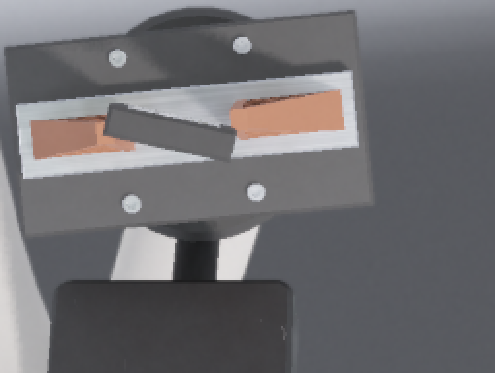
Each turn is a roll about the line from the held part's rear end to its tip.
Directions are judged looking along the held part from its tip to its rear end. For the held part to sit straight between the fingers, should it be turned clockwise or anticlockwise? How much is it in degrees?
Anticlockwise, 18.0 degrees
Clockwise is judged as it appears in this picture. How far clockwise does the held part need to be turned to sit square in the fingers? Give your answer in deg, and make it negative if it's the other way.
-18.0
